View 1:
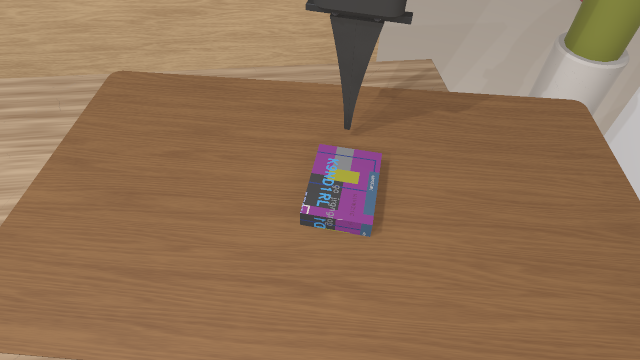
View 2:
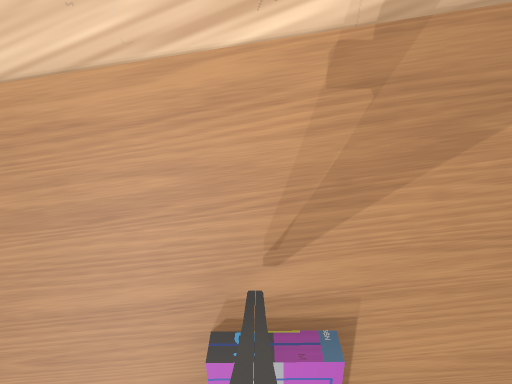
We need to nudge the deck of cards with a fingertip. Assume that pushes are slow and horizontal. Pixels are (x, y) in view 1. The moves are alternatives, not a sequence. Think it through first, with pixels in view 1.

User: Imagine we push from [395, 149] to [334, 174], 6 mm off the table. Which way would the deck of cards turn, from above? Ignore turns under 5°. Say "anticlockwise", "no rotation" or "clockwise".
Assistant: Center of mass: [343, 187]
Looking along the push, its line passes 20 mm right of the center of mass.
Pushing on the right turns it counterclockwise.
Answer: anticlockwise

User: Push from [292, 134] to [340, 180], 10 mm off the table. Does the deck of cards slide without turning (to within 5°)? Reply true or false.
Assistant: Center of mass: [343, 187]
Looking along the push, its line passes 3 mm left of the center of mass.
The fingertip meets that side 42° from head-on, so it slides along it, and the force ends up left of the center of mass.
That turns it clockwise.
Answer: false

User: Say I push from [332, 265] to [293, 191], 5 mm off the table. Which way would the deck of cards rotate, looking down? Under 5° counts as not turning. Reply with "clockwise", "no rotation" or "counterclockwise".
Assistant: Center of mass: [343, 187]
Looking along the push, its line passes 43 mm left of the center of mass.
Pushing on the left turns it clockwise.
Answer: clockwise

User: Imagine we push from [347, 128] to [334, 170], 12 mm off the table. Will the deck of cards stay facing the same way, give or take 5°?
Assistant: Center of mass: [343, 187]
Looking along the push, its line passes 11 mm right of the center of mass.
Pushing on the right turns it counterclockwise.
Answer: No

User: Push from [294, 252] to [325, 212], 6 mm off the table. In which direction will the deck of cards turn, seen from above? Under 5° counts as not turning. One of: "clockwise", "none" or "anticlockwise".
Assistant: Center of mass: [343, 187]
The line of the push goes through the center of mass.
That leaves almost no lever to turn it.
Answer: none

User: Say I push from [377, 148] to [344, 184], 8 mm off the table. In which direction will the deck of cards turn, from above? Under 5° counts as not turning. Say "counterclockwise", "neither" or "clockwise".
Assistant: Center of mass: [343, 187]
Looking along the push, its line passes 1 mm right of the center of mass.
That leaves almost no lever to turn it.
Answer: neither
